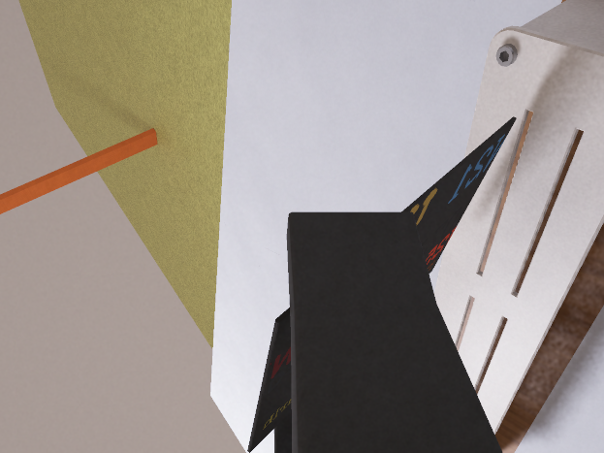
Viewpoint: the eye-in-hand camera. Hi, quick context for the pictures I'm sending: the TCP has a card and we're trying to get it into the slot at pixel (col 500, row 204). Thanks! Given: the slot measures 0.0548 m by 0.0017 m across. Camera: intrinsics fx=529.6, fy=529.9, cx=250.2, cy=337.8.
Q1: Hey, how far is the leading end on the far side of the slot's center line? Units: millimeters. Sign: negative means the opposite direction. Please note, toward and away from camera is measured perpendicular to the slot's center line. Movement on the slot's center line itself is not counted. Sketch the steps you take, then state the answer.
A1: Leading end at (466, 205), slot at (500, 204)
Gap along the axis ≈ 8.3 mm
Pushed straight in, it lands at (486, 191)
Its miss has a component of 3.6 px to the far side
Scale that way ≈ 2.89 px/mm
Offset = 3.6 / 2.89 = 1.2 mm
So: 1.2

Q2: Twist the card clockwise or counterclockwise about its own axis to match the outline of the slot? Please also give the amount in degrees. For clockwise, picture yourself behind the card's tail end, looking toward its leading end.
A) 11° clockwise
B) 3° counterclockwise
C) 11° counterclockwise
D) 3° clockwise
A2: C

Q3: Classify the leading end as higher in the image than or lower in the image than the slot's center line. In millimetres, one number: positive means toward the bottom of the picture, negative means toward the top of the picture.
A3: -5.4

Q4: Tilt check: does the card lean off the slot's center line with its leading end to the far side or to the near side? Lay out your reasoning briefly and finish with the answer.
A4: If it were straight, the card would be seen about 46° from end-on
It's seen about 37° from end-on
Its tail end leans 46 - 37 = 9° to the near side, so its leading end points to the far side
So: far side

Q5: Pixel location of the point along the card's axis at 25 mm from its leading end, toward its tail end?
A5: (419, 250)

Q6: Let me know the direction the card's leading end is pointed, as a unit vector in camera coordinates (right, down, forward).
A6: [0.68, -0.57, 0.46]

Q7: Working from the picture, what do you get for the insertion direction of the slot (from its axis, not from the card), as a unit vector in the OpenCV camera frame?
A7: [0.78, -0.54, 0.31]

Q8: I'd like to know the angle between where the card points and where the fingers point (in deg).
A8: 43
